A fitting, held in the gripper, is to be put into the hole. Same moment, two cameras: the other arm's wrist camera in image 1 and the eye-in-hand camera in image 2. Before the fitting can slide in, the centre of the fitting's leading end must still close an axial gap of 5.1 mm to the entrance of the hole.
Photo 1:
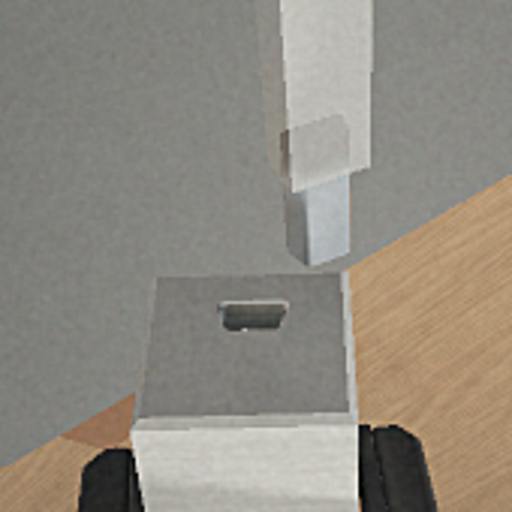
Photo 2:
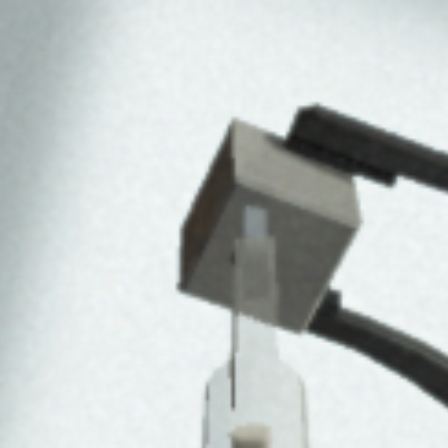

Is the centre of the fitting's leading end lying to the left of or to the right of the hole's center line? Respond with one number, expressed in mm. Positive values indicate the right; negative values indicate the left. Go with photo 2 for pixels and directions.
0.9
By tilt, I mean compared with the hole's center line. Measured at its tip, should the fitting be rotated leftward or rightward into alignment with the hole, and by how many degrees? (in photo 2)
Leftward, 2°
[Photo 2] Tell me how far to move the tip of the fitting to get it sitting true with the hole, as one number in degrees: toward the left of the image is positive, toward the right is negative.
2°
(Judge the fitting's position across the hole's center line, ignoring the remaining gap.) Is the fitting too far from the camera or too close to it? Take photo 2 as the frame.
Too close to the camera, by 5.8 mm.
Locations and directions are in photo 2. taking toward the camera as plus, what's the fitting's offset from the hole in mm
+5.8 mm
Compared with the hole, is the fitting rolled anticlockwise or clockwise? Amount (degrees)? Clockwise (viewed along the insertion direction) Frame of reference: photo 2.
anticlockwise, 26°
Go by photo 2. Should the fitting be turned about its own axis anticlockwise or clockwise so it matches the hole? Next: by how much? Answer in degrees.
clockwise, 26°
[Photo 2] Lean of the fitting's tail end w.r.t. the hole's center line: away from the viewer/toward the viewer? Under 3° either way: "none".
none
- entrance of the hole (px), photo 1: [252, 315]
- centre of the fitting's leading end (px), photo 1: [322, 250]
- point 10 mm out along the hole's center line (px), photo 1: [245, 220]
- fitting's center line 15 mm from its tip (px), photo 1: [316, 89]
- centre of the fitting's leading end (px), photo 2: [256, 225]
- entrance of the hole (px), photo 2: [249, 249]
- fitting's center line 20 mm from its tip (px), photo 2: [255, 327]
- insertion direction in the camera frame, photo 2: [-0.06, -0.47, 0.88]
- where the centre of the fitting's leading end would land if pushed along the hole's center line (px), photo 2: [255, 203]
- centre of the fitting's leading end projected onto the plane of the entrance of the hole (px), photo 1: [323, 297]
